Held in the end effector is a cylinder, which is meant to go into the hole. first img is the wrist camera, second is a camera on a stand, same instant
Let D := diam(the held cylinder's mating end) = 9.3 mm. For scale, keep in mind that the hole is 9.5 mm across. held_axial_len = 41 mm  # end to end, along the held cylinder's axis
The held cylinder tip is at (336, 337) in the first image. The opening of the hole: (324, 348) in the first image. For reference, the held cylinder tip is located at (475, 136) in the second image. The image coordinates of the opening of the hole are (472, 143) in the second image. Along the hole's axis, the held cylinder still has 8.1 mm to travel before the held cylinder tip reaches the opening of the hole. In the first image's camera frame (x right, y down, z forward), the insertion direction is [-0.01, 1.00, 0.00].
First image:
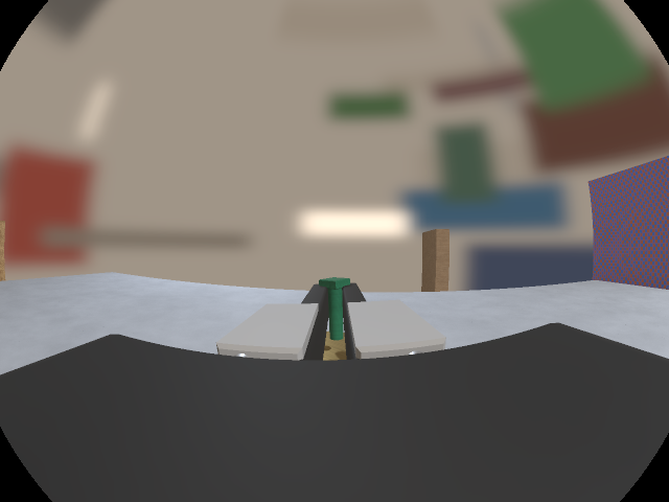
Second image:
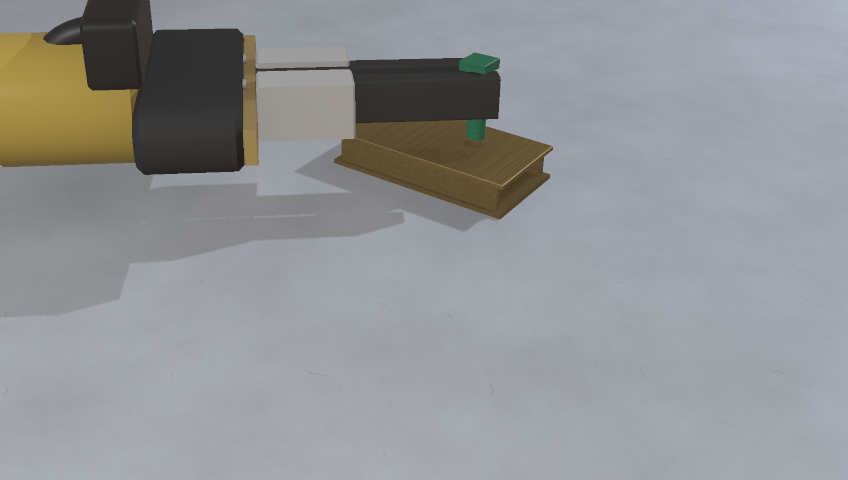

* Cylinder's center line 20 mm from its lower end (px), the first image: (335, 309)
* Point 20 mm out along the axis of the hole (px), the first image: (324, 321)
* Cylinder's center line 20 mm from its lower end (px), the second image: (477, 99)
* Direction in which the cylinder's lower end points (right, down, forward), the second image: [-0.03, 0.87, 0.48]
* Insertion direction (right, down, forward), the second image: [-0.03, 0.85, 0.52]
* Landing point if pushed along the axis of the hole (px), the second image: (474, 151)
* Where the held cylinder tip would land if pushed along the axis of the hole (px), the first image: (336, 348)

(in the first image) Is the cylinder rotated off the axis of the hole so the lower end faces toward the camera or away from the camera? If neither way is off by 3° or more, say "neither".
neither

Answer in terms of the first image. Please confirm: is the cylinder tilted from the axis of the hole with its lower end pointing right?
Yes

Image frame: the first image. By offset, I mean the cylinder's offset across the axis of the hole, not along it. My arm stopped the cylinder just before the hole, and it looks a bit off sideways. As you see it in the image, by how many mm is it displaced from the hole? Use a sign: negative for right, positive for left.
-8.4 mm

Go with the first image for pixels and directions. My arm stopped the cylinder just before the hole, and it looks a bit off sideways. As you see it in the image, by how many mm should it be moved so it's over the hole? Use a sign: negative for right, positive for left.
+8.4 mm

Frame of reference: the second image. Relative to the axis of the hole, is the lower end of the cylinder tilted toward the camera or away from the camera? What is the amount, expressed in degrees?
2° toward
